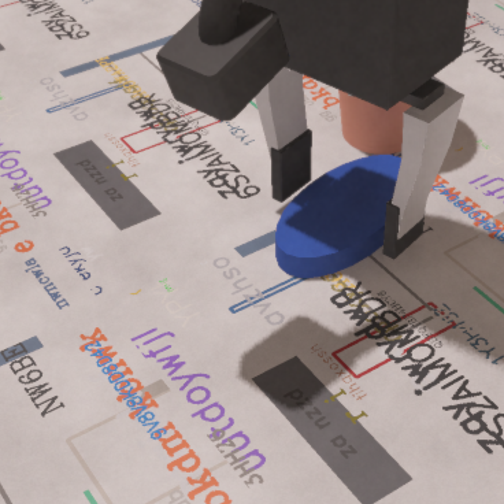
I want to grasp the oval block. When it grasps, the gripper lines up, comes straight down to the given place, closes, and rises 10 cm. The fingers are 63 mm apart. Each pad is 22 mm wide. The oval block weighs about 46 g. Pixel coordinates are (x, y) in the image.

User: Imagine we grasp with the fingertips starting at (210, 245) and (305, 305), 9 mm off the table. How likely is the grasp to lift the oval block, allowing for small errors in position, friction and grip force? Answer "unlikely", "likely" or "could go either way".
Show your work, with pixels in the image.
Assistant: Way in: clear.
Between the pads: nothing. They close 6 mm to the side of it.
Answer: unlikely
